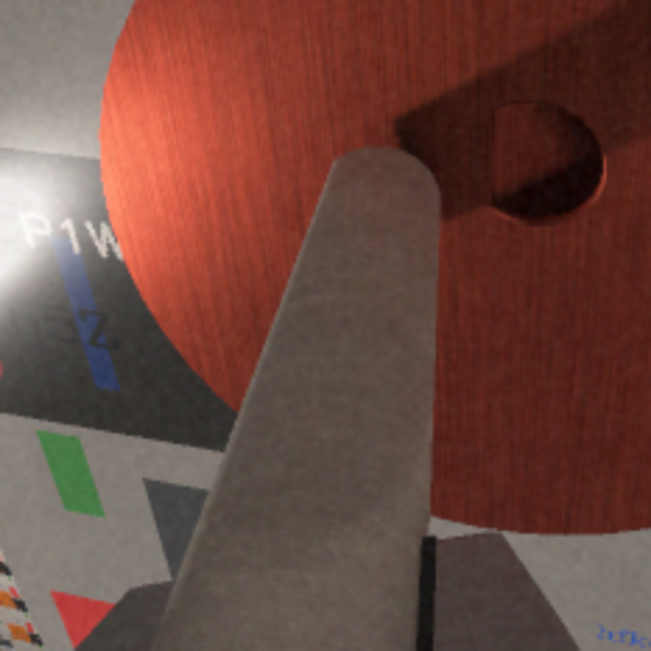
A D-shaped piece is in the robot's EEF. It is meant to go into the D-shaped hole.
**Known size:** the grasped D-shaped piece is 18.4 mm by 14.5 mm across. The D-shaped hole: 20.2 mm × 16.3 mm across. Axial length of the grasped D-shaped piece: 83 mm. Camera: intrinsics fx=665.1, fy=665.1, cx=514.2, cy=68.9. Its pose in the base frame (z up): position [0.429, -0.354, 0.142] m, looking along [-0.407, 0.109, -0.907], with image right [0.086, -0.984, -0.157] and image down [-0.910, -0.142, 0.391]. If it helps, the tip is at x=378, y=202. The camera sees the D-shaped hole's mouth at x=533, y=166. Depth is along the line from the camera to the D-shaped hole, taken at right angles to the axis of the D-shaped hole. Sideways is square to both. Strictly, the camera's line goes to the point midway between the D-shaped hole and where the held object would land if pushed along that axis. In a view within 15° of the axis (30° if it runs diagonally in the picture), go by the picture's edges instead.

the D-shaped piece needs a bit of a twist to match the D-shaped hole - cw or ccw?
cw

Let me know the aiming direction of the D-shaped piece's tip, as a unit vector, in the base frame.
[-0.10, 0.23, -0.97]

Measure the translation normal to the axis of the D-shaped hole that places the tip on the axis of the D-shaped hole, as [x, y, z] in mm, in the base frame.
[8.3, -22.1, 0.0]

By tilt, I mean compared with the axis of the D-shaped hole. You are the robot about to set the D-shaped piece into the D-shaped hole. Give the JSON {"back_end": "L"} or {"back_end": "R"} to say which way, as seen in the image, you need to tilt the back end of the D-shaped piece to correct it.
{"back_end": "L"}

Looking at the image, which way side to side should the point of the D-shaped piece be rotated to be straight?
Right

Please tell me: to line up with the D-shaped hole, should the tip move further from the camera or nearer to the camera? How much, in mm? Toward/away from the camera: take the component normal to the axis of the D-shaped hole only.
nearer, 14 mm

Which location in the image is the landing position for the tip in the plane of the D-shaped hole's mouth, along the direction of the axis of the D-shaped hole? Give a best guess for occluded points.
x=385, y=189

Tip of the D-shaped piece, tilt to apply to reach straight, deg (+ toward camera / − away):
9.7°

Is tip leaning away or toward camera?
away

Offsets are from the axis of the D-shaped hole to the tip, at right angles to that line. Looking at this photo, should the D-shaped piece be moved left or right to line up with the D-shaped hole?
It should be moved right.

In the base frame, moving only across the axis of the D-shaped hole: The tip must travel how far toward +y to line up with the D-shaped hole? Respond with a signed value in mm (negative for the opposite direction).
-22

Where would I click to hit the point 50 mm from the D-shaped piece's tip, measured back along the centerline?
x=310, y=529

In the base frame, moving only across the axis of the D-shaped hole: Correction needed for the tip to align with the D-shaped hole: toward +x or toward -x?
+x

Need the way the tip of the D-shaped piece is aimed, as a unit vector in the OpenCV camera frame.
[-0.09, -0.32, 0.94]
